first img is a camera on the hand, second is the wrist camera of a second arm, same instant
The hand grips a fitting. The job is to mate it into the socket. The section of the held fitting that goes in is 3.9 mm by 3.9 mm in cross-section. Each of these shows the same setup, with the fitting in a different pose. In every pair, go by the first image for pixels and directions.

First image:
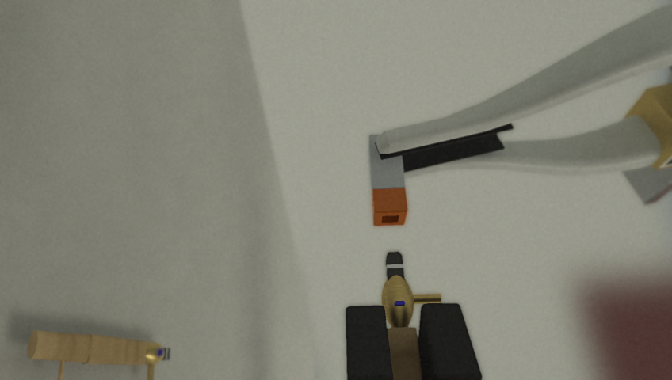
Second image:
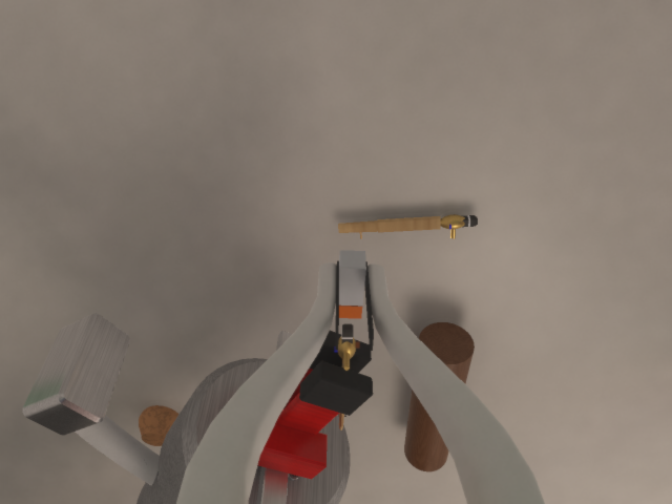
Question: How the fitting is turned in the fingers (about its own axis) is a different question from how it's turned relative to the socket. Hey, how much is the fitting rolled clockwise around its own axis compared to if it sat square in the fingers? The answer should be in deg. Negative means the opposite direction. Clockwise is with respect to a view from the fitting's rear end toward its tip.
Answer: 0
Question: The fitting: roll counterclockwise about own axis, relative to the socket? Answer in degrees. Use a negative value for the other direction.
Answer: 0
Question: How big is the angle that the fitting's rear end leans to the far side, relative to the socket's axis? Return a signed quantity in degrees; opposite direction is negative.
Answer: 0
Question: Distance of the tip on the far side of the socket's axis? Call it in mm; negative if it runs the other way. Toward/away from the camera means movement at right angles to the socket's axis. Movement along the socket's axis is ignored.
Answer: 0.0
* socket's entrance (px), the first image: (390, 219)

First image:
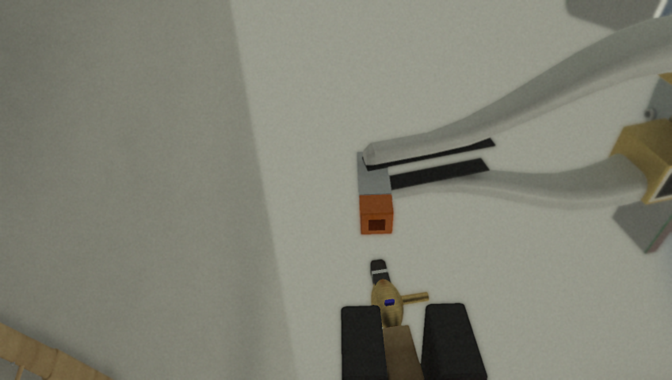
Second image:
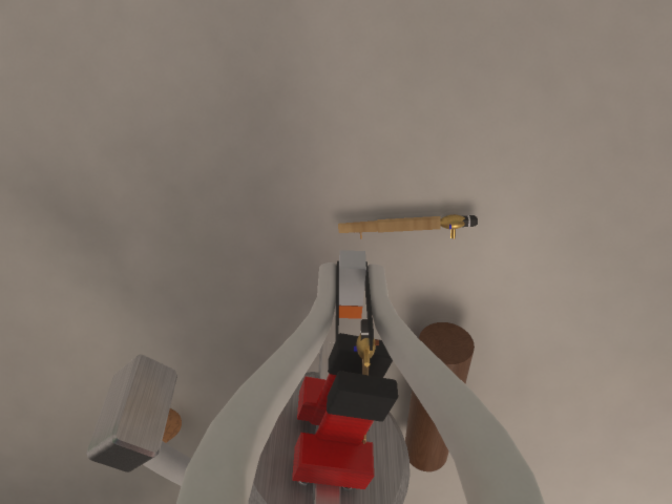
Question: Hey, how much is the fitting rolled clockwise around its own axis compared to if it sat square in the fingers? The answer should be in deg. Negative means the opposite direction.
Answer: 0
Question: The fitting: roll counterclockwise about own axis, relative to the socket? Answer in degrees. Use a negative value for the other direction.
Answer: 0
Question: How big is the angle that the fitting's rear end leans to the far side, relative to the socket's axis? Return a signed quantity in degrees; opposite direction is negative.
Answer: +3
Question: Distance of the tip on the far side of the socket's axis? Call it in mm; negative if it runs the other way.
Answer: +6.4
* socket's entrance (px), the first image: (376, 225)
